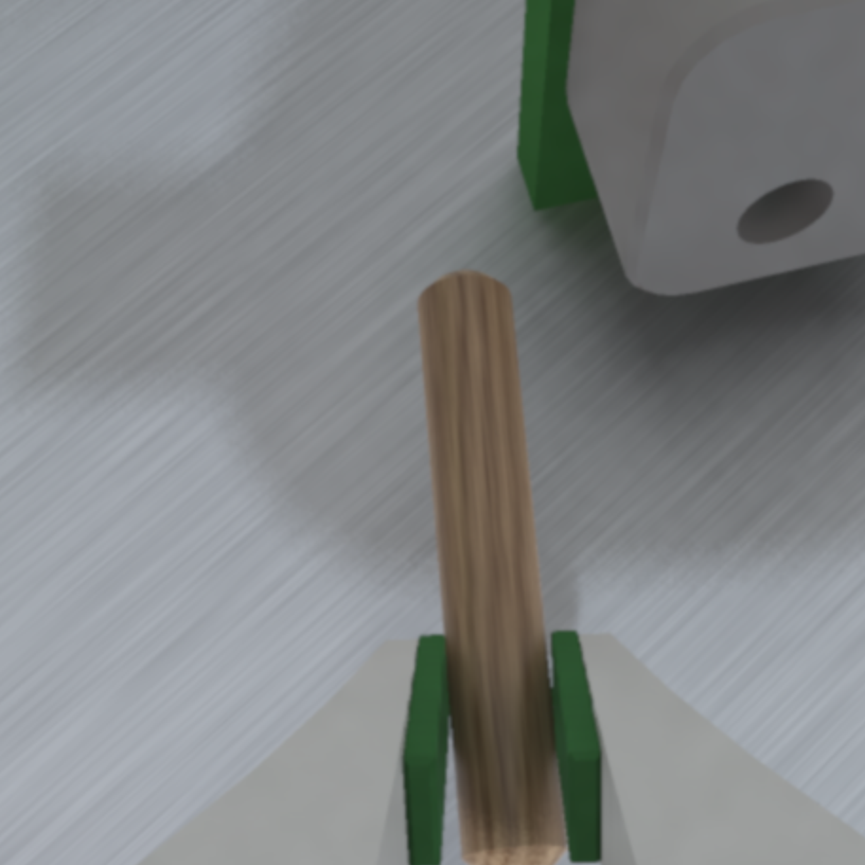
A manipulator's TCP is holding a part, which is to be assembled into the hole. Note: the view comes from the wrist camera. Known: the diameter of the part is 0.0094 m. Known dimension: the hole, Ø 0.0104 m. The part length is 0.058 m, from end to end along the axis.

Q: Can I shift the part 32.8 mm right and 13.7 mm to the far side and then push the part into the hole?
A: Not yet. Tilt the part's tail end 10 degrees right and 4 degrees to the far side, pivoting on its tip. Then make that move, and slide it straight in.
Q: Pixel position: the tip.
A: [463, 288]
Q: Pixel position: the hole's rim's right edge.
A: [833, 193]
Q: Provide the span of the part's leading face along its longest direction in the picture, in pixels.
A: 63 px
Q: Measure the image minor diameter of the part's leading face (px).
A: 35 px
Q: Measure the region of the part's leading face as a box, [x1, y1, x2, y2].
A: [432, 269, 494, 305]
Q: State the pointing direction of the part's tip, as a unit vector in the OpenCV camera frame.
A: [-0.09, -0.96, 0.26]
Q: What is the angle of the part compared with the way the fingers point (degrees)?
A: 53 degrees
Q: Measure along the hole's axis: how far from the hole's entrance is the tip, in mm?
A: 2.4 mm
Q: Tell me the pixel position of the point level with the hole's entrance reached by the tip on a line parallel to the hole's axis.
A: [457, 267]
